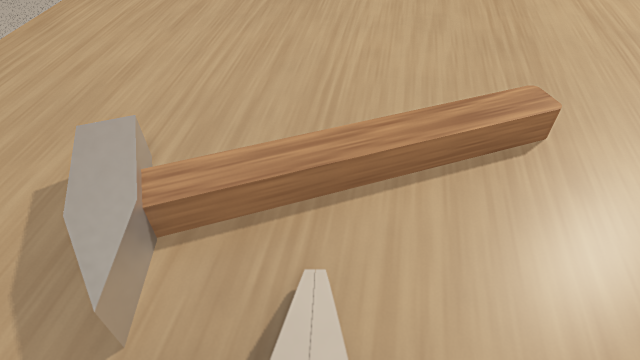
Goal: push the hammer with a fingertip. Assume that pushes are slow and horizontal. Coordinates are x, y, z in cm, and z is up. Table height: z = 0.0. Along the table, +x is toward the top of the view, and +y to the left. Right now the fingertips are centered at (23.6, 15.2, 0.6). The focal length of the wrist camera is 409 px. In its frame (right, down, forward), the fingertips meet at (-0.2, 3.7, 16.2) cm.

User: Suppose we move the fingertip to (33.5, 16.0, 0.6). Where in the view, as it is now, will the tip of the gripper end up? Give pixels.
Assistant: (302, 122)

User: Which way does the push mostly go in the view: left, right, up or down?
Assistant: up

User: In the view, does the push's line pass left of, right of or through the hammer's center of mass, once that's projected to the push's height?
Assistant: Right of it

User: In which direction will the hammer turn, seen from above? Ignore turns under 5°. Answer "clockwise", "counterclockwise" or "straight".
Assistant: counterclockwise
